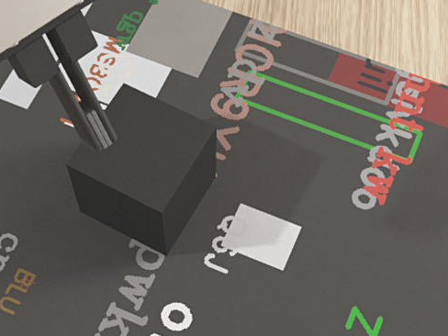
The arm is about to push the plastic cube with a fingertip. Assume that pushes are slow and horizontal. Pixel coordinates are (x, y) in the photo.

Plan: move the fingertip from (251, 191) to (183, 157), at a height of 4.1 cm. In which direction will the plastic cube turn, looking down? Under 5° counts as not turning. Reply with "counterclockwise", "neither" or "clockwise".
counterclockwise
